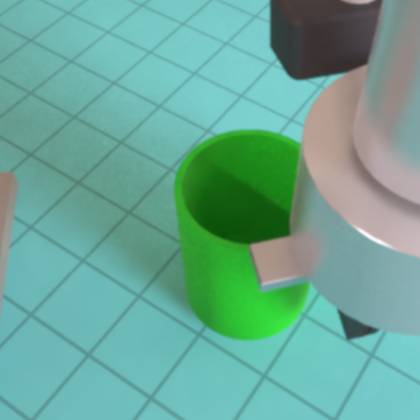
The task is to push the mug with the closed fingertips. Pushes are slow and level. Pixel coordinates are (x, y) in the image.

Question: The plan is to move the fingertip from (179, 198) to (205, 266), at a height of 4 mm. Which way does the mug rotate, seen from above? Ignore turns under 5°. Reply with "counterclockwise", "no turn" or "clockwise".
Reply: counterclockwise
